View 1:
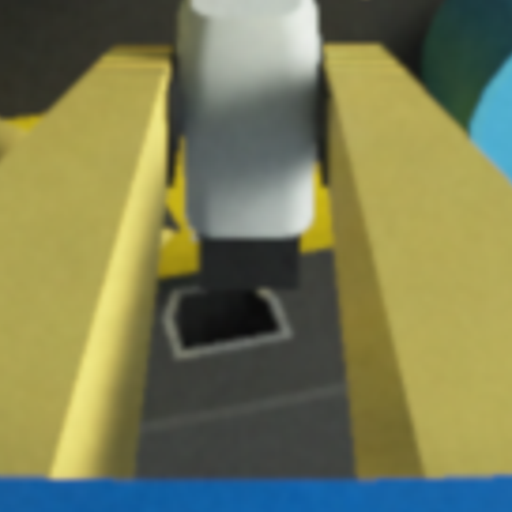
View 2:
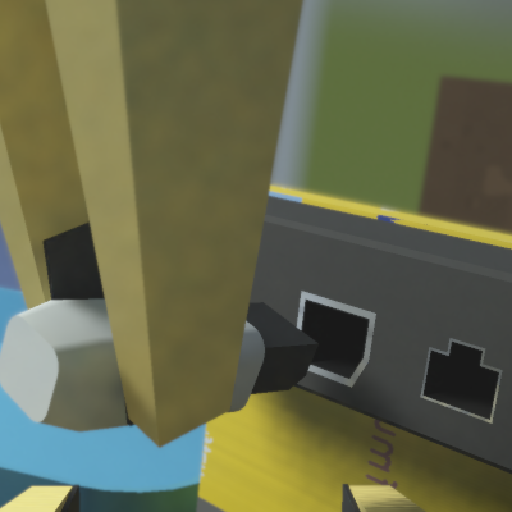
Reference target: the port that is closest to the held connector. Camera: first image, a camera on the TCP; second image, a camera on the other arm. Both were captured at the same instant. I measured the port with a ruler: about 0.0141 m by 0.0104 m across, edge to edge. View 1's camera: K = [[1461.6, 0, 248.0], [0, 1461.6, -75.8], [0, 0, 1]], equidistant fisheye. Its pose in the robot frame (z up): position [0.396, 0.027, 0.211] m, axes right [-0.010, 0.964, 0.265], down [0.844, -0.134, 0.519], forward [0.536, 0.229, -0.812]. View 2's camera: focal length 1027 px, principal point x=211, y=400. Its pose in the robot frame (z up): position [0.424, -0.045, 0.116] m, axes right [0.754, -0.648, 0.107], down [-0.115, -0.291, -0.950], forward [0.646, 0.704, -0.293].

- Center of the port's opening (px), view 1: x=223, y=315
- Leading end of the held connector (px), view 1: x=249, y=264
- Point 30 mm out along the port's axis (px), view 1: x=225, y=153
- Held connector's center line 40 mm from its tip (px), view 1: x=247, y=38
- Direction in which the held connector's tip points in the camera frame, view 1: [0.00, 0.82, 0.57]
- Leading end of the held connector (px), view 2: x=281, y=348
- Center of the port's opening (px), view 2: x=332, y=340
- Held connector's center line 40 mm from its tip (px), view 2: x=75, y=364
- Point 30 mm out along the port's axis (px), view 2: x=187, y=355
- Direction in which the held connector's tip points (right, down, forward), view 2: [0.73, -0.09, 0.67]
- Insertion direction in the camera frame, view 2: [0.76, -0.11, 0.64]
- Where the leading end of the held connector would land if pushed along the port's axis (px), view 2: x=312, y=345
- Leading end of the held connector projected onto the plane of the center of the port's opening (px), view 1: x=248, y=300
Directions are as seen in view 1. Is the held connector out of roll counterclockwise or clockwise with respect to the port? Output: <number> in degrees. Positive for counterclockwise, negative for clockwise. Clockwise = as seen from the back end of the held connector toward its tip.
-15
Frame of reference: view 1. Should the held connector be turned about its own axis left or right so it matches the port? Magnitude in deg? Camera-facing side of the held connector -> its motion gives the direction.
Right, 15°
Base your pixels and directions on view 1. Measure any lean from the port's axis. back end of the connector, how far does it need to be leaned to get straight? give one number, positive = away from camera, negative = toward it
+3°
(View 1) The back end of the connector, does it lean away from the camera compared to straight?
No
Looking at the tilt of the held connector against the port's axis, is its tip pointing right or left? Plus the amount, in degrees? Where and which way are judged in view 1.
Right, 1°
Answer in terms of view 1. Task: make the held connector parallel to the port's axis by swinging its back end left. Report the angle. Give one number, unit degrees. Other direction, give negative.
-1
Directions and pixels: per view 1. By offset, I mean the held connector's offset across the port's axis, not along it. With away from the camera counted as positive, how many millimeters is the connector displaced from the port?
3.0 mm
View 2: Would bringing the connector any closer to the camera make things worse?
No
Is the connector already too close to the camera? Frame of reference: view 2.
No
